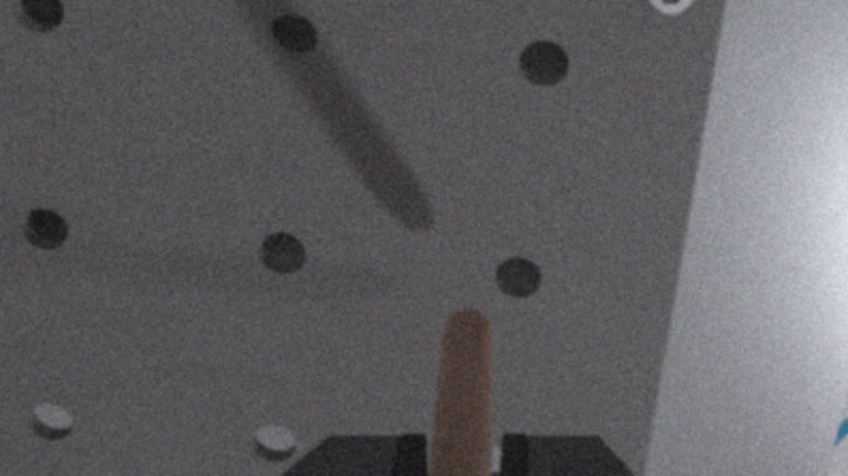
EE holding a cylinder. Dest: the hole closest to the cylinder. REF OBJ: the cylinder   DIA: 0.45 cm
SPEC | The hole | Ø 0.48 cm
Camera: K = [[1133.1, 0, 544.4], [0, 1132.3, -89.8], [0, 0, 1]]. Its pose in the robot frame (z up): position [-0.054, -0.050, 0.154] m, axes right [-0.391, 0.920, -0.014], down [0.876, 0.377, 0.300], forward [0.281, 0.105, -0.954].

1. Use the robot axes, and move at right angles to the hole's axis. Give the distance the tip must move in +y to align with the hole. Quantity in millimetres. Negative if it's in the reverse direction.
4
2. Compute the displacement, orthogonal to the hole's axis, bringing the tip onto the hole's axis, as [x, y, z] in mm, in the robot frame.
[-1.5, 4.2, 0.0]
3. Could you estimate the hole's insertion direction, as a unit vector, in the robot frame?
[0.00, 0.00, -1.00]
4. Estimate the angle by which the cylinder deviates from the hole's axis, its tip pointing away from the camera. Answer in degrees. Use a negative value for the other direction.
17
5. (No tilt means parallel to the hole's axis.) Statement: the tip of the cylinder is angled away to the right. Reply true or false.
false
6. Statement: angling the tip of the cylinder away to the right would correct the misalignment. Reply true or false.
true
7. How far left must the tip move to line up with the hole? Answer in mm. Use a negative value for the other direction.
-4
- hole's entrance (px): (518, 277)
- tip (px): (468, 323)
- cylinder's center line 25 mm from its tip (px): (461, 449)
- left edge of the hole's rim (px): (494, 275)
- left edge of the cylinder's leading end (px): (452, 322)
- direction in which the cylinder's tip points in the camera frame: [-0.05, -0.01, 1.00]
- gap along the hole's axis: 8 mm
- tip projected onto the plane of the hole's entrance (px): (474, 275)
